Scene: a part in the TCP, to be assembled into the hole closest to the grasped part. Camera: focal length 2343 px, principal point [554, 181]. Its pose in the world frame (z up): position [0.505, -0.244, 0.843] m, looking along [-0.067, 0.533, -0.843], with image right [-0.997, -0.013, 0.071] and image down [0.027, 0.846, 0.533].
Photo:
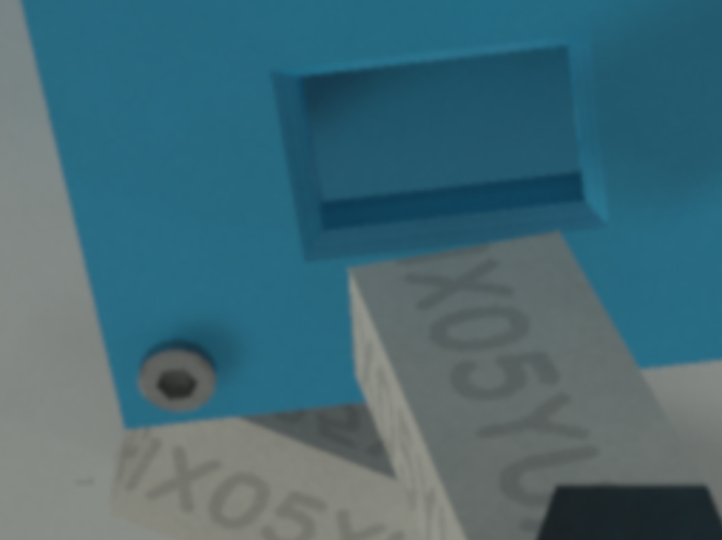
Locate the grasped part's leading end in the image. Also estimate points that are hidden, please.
[456, 302]
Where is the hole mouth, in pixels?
[444, 150]
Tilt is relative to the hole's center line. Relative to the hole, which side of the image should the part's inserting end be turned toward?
Right
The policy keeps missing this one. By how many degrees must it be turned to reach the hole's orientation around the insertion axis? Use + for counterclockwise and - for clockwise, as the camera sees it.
5°
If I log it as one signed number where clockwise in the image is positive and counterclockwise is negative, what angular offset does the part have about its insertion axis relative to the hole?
5°
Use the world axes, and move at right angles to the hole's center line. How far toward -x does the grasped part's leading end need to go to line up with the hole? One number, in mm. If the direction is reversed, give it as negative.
-0.6
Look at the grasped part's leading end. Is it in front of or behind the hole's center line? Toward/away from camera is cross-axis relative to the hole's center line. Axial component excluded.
behind
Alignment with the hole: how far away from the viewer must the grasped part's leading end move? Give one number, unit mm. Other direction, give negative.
-8.6
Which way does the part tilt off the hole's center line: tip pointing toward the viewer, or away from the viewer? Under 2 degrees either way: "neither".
neither
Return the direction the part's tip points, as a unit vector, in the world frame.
[0.23, 0.03, -0.97]
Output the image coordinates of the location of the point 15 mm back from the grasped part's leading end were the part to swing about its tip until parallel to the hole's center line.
[464, 421]
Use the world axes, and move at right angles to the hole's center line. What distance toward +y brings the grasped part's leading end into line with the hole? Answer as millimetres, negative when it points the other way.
-8.6
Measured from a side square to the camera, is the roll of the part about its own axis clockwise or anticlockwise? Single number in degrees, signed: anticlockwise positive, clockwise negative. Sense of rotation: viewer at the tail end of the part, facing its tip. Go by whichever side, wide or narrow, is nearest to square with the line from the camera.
-20
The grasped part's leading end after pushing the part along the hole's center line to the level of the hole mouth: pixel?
[452, 241]
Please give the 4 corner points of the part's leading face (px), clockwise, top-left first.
[348, 267], [558, 231], [559, 335], [355, 372]
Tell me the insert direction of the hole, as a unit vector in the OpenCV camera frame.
[-0.07, -0.53, 0.84]
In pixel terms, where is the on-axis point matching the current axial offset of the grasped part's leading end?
[447, 209]
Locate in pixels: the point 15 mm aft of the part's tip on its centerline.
[511, 412]
